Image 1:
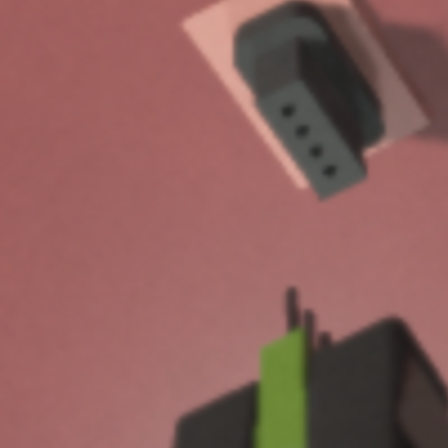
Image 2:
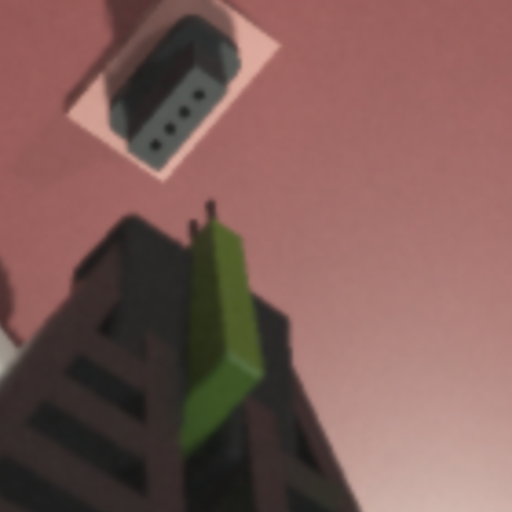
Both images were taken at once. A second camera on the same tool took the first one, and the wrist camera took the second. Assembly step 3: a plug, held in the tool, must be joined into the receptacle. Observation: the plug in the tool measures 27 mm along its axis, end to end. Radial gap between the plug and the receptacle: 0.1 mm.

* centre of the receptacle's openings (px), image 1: [311, 141]
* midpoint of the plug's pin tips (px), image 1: [316, 325]
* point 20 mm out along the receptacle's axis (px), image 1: [316, 287]
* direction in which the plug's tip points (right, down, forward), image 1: [-0.11, -0.44, 0.89]
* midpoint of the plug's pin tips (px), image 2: [184, 233]
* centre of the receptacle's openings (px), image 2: [176, 120]
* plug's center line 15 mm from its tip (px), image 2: [191, 324]
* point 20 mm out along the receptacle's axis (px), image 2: [183, 209]
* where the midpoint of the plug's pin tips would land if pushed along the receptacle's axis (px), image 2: [176, 121]
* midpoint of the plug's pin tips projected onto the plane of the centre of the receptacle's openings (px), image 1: [310, 140]
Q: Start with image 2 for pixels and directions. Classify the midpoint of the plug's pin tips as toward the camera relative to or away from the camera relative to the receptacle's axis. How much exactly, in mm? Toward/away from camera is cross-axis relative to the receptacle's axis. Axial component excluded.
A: away, 0.1 mm
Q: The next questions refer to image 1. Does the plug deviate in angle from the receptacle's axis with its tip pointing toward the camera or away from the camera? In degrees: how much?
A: 0°
